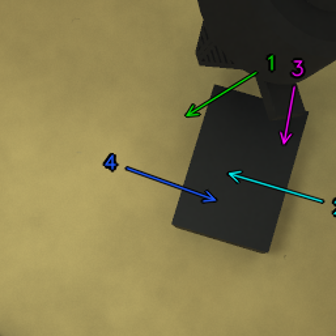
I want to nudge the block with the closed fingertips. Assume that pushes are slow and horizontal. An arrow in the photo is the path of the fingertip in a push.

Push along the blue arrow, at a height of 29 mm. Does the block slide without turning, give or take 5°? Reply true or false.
false
